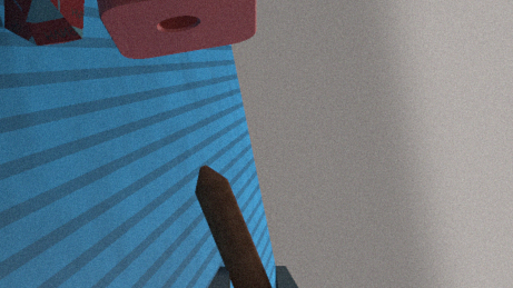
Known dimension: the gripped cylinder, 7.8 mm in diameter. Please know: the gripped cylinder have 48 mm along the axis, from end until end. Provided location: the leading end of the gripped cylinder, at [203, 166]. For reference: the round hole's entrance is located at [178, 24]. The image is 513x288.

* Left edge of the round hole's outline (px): [159, 27]
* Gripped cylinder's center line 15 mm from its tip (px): [228, 228]
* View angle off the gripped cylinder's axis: 80.7 degrees
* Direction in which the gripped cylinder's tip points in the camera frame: [-0.38, -0.92, 0.07]
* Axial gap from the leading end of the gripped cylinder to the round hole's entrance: 33 mm
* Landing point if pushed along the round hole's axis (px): [178, 23]
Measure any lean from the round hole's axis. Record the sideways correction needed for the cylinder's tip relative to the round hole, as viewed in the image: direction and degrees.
Right, 12.4°
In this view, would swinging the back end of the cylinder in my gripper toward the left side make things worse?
No
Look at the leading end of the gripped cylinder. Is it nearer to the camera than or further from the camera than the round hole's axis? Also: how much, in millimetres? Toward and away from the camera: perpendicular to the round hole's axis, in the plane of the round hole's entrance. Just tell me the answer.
0 mm
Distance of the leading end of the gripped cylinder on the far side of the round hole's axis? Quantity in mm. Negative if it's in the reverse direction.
0
